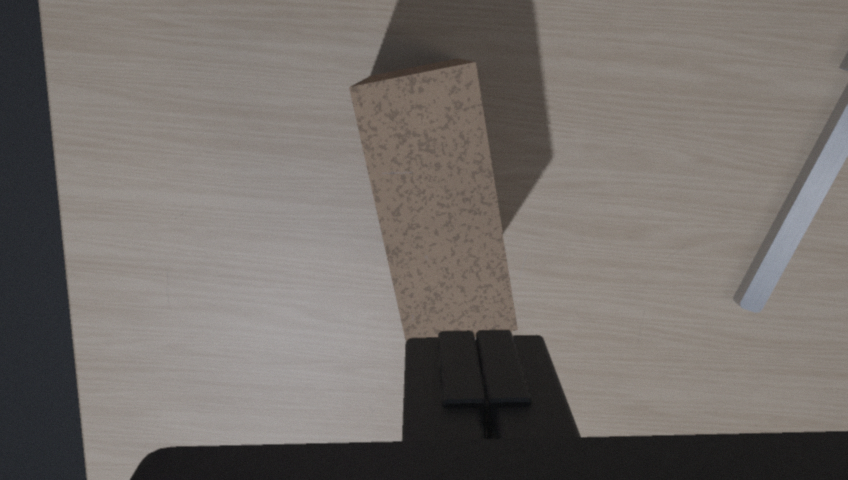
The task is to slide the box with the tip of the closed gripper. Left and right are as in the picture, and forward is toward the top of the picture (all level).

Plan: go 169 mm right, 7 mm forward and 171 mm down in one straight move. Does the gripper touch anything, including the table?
No
